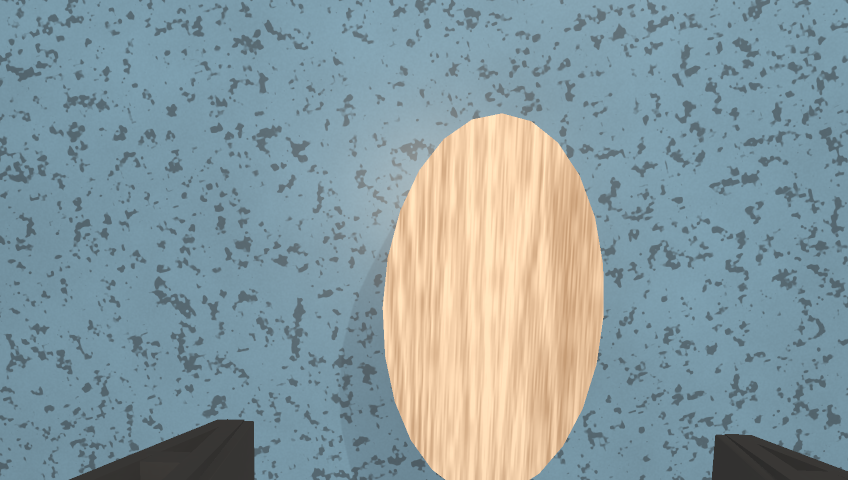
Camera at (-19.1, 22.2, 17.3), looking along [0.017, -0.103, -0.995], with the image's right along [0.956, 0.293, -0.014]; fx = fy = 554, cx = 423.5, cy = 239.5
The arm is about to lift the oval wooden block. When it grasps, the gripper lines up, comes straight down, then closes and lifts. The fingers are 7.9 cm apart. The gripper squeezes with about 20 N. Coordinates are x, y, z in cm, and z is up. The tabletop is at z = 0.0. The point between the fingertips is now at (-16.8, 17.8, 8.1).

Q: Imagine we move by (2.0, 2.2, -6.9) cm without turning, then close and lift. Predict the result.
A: A finger hits the oval wooden block on the way in.

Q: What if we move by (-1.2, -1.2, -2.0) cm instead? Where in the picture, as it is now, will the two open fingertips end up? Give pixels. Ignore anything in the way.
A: (213, 444) and (588, 456)

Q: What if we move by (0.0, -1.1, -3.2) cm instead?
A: (285, 434) and (624, 444)

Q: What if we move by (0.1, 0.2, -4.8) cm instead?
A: (319, 359) and (624, 368)

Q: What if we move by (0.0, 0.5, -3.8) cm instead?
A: (310, 362) and (638, 371)

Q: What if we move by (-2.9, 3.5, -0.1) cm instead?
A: (142, 218) and (614, 230)
